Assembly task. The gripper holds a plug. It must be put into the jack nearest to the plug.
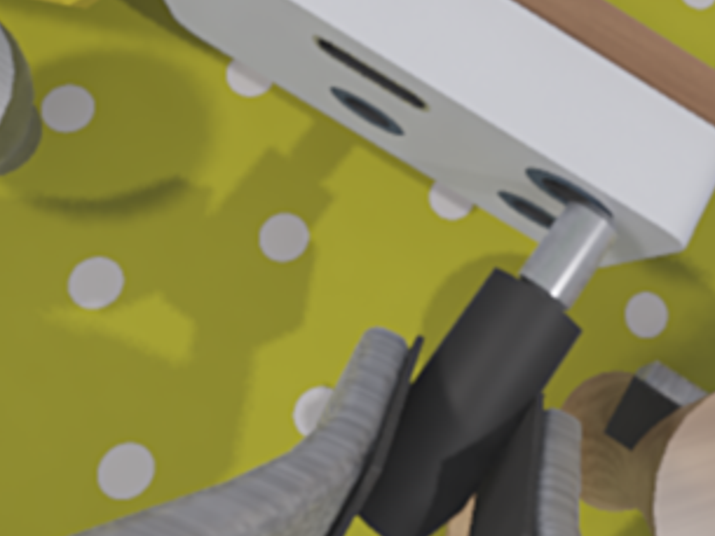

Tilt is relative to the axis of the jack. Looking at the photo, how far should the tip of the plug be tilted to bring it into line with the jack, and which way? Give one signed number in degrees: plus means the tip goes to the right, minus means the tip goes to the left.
-6°
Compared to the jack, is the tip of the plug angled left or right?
Right.
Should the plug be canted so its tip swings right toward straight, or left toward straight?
Left
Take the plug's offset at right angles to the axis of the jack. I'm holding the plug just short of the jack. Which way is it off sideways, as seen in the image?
Right.
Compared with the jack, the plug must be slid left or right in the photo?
Left
